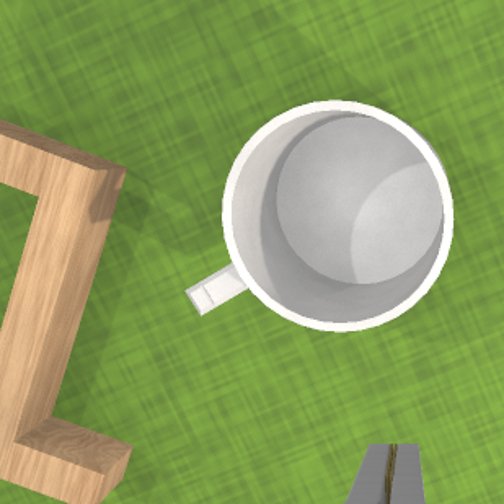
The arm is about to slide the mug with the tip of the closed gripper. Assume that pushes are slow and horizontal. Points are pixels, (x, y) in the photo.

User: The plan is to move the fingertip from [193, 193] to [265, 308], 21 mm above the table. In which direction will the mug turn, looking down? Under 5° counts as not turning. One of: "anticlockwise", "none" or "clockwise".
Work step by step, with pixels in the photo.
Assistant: In the photo, it goes mostly down.
The center of mass is at [341, 214]. Projected to the push's height, it's at [344, 211].
The push's line passes left of the center of mass.
Pushing down, left of the center of mass, turns it counterclockwise.
Answer: anticlockwise
